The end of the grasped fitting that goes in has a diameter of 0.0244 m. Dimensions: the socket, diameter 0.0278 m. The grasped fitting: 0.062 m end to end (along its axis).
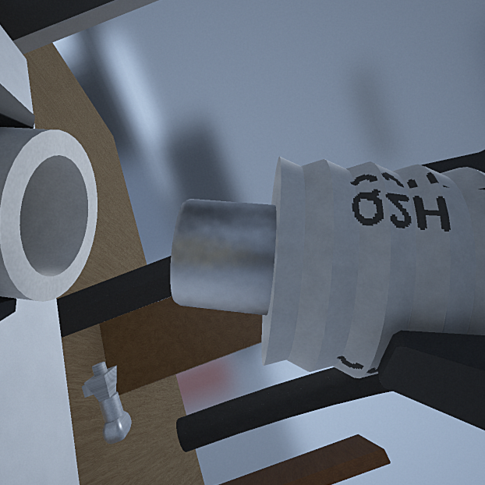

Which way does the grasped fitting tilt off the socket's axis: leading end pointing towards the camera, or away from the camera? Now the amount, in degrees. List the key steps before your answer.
If it were straight, the grasped fitting would be seen about 79° from end-on
It's seen about 79° from end-on
Its tail end leans 79 - 79 = 0°
So: 0°

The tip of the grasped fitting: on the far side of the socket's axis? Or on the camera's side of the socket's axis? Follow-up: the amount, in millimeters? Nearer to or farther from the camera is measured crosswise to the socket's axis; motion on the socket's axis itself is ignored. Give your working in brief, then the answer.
Leading end at (182,251), socket at (59,216)
Gap along the axis ≈ 28.7 mm
Pushed straight in, it lands at (66,239)
Its miss has a component of 9.3 px away from the camera
Scale that way ≈ 2.26 px/mm
Offset = 9.3 / 2.26 = 4.1 mm
So: 4.1 mm to the far side

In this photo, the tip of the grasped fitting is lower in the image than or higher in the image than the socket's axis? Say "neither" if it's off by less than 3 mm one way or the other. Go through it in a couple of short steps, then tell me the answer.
Leading end at (182,251), socket at (59,216)
Gap along the axis ≈ 28.7 mm
Pushed straight in, it lands at (66,239)
Its miss has a component of 22.6 px down in the image
Scale that way ≈ 4.23 px/mm
Offset = 22.6 / 4.23 = 5.3 mm
So: lower

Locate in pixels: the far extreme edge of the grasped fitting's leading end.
(190,250)

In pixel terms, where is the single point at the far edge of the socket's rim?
(87,220)

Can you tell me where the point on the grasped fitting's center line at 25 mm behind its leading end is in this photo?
(292,261)

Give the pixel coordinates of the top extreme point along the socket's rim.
(66,157)

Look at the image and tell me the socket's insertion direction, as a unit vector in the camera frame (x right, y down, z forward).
[-0.99, -0.09, 0.14]

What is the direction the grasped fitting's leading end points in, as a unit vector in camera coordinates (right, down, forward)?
[-0.99, -0.08, 0.13]

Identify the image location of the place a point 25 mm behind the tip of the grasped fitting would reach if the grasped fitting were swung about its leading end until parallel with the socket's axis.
(292,262)
